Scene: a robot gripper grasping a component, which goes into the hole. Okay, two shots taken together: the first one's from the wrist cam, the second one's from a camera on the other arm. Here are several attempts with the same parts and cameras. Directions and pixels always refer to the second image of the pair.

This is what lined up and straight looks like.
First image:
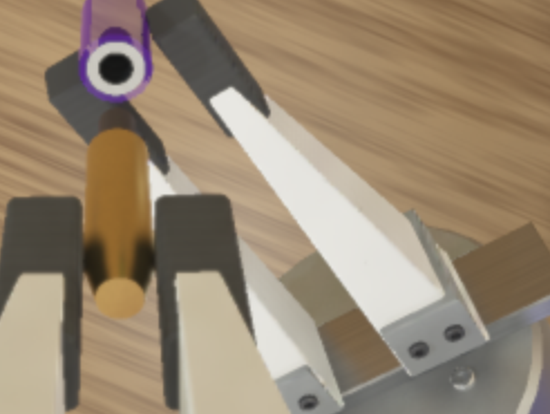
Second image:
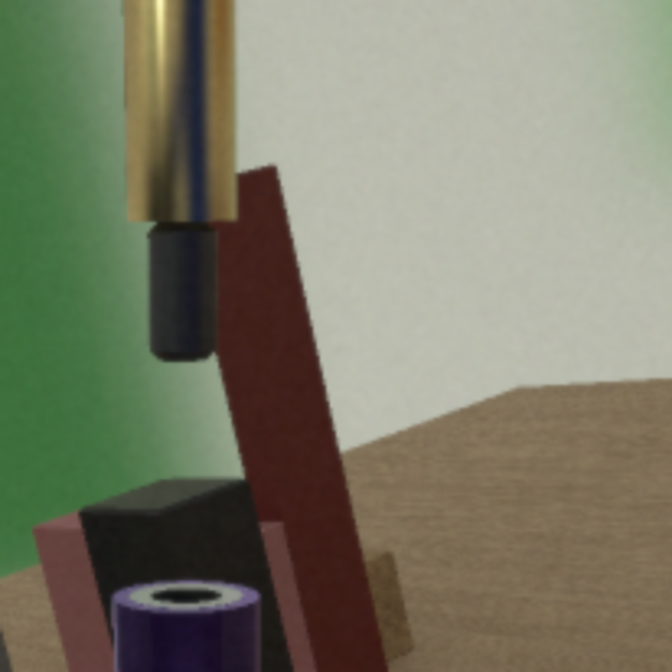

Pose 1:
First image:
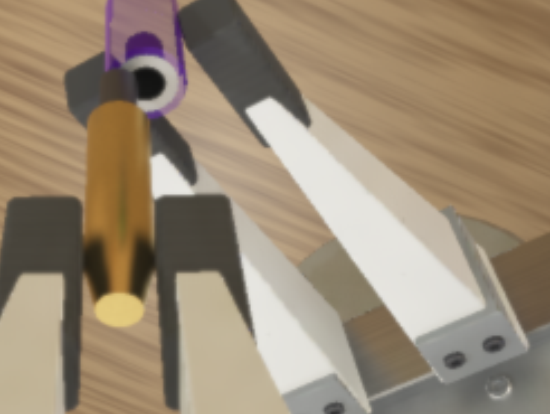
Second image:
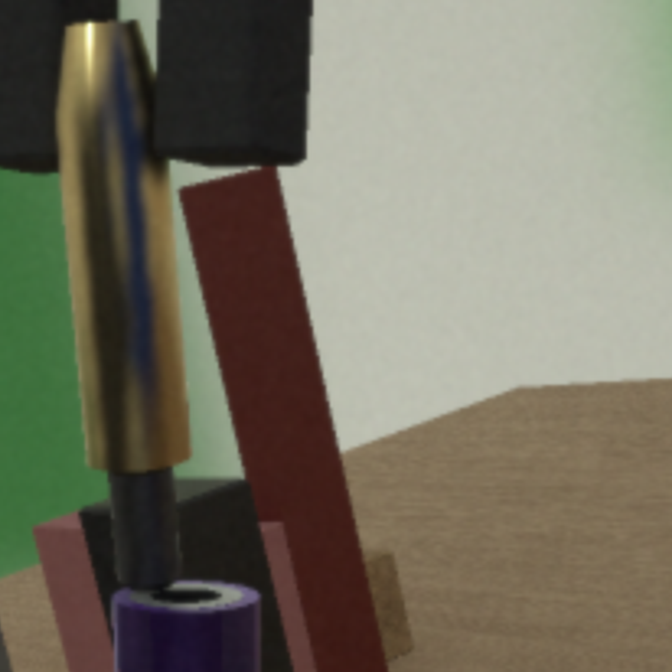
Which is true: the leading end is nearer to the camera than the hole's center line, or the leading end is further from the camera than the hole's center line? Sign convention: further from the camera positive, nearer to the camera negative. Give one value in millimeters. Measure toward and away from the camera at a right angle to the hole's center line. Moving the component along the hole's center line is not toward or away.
2.9

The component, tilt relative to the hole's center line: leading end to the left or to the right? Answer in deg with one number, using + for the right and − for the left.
4

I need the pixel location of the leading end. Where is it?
x=150, y=585

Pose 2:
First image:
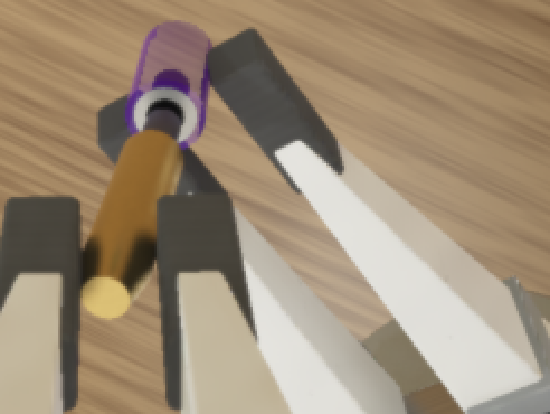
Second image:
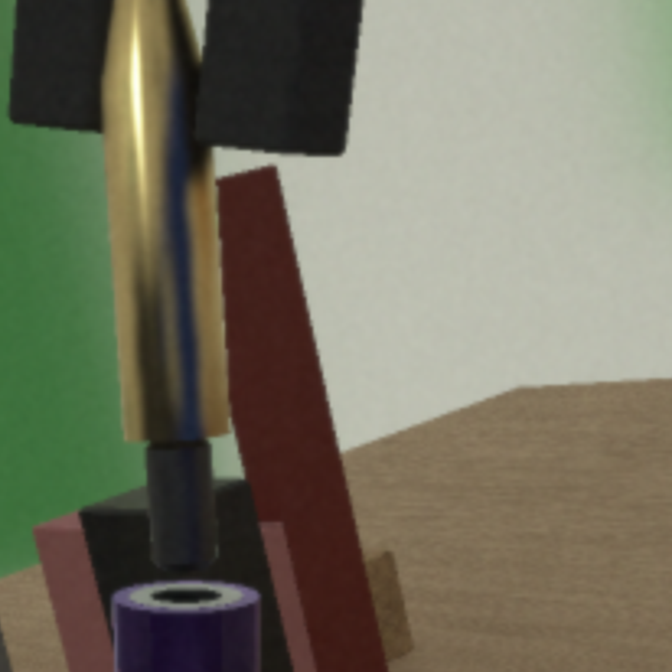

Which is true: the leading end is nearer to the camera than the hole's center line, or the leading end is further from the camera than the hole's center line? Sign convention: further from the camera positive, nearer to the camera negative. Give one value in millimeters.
0.0

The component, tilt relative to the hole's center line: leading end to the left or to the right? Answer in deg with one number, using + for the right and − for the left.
3

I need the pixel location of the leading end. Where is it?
x=185, y=568

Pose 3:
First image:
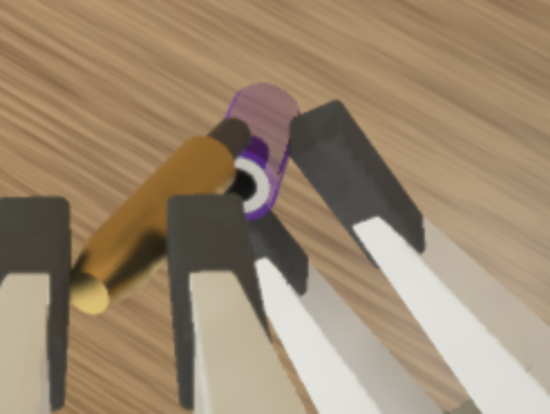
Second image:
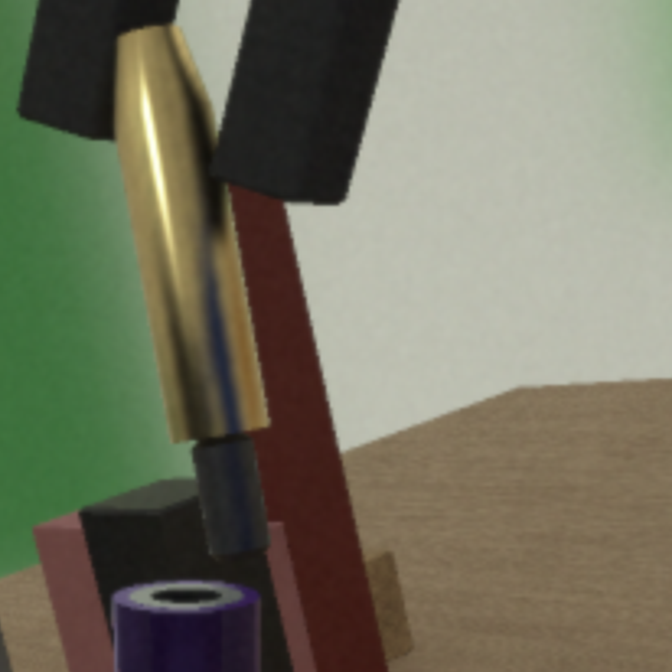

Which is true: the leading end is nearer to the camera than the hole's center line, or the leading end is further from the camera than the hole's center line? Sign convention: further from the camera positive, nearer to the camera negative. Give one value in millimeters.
8.5

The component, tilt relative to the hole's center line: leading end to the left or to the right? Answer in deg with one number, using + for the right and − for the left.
10

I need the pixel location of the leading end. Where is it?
x=242, y=558
